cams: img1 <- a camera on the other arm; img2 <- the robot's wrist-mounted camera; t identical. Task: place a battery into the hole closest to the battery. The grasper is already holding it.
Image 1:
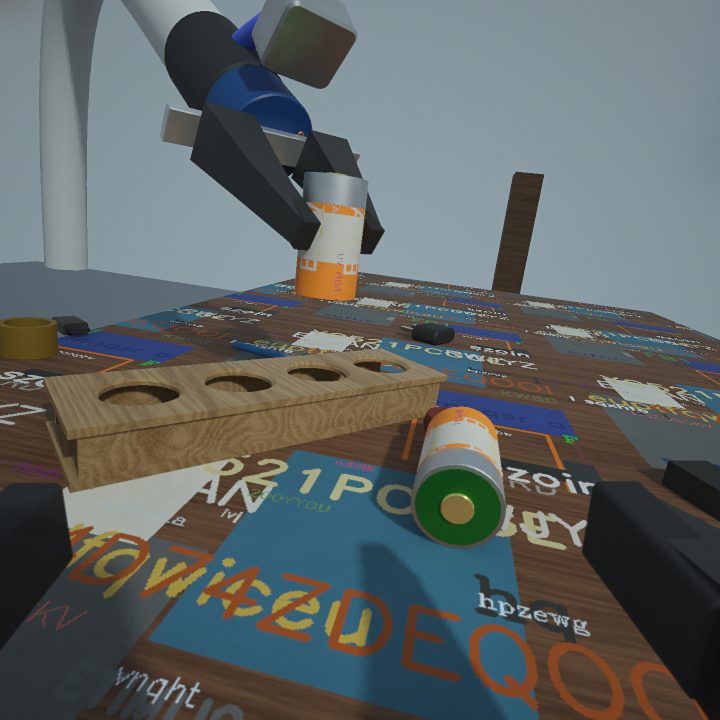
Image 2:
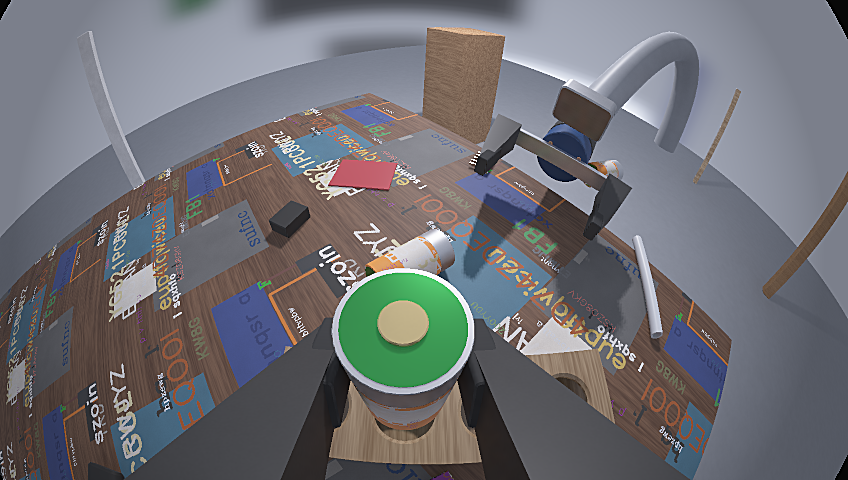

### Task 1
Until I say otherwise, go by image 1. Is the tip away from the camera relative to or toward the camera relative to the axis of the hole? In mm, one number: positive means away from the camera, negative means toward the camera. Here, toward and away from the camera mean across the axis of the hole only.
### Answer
-0.2
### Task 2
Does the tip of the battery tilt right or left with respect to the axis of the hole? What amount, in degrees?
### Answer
Left, 0.3°
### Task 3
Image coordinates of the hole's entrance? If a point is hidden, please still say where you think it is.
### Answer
[316, 370]
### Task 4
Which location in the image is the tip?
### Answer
[324, 295]
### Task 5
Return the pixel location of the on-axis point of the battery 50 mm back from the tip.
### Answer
[334, 199]
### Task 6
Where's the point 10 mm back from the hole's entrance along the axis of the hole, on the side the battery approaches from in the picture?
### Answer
[318, 353]
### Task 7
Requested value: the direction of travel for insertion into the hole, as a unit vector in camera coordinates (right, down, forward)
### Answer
[-0.12, 0.96, 0.27]
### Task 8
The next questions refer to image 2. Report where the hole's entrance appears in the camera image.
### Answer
[404, 410]
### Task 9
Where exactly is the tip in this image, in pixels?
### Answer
[404, 391]
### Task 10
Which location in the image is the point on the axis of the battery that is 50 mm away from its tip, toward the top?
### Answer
[403, 343]
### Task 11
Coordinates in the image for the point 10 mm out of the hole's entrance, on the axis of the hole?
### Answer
[404, 407]
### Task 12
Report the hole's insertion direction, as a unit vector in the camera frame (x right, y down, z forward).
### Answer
[-0.04, 0.67, 0.74]
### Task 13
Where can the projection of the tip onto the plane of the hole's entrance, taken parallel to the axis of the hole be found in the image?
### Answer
[404, 410]
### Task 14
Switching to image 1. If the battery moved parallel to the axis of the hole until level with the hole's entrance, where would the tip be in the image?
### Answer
[317, 370]
